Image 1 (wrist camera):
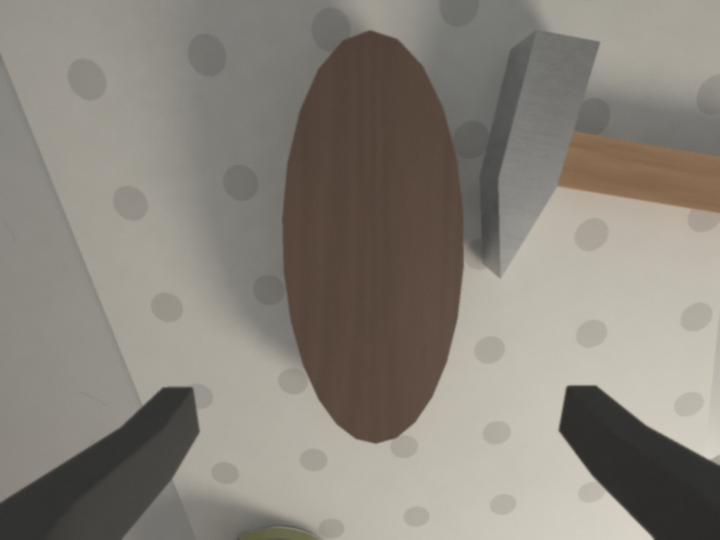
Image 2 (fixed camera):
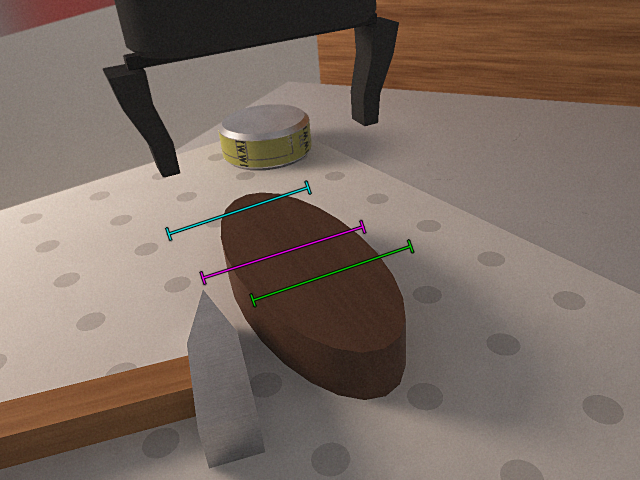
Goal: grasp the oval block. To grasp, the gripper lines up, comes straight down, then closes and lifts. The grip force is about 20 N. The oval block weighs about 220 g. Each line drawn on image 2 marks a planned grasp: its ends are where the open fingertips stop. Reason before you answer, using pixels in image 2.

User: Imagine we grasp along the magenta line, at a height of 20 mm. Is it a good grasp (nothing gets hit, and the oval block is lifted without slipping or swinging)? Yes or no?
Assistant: Open fingertips: [203, 278] and [362, 226]
Way in: clear.
The fingers overlap it by 12 mm from their tips.
Width at the pads: 76 mm
Once gripped, the pads press on it head-on.
Weight: about 220 g
Center of mass: [303, 276], 26 mm horizontally from the middle of where it's gripped
The pads can hold that.
Answer: Yes
